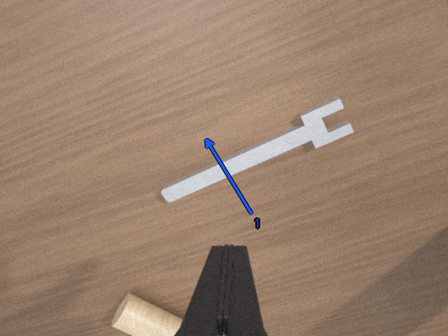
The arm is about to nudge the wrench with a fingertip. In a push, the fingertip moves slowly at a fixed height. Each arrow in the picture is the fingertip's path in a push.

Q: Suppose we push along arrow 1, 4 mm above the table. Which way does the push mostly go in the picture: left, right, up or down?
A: up

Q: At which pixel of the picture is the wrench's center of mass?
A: [258, 152]

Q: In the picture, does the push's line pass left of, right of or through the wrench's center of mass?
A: Left of it

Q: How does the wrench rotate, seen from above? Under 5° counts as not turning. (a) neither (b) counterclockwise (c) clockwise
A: c
